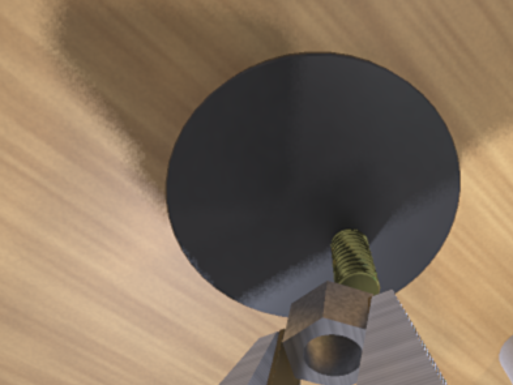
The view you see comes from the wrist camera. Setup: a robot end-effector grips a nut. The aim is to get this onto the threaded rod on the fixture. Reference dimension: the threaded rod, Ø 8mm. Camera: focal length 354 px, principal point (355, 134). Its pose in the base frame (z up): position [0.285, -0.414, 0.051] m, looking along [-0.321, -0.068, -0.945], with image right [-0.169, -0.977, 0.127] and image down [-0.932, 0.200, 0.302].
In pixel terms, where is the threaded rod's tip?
(358, 291)

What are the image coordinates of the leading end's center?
(336, 314)

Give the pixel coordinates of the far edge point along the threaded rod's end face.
(360, 309)

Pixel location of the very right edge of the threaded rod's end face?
(379, 287)

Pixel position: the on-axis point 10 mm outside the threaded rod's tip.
(367, 341)

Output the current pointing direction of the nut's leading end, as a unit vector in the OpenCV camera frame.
[0.02, -0.37, 0.93]

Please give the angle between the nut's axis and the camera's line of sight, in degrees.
49 degrees

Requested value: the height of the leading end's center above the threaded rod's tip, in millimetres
4.9 mm

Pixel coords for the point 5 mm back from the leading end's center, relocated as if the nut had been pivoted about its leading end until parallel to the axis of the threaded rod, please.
(339, 342)

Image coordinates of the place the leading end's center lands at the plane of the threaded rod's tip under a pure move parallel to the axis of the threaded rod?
(334, 292)

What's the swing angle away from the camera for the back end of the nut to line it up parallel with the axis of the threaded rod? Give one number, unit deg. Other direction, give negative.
-3

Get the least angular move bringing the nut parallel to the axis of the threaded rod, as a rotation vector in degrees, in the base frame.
[9, 3, 0]

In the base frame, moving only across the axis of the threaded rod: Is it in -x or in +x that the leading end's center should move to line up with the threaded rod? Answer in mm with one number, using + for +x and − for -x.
-1.0

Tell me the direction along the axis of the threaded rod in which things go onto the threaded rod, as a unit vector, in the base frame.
[0.00, 0.00, -1.00]

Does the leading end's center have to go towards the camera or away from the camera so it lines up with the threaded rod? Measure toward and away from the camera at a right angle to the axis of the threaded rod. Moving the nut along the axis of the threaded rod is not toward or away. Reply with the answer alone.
away

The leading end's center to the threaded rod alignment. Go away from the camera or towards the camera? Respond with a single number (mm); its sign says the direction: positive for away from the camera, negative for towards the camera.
0.7

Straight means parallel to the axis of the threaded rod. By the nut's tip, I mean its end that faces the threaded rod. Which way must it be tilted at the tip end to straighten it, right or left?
left
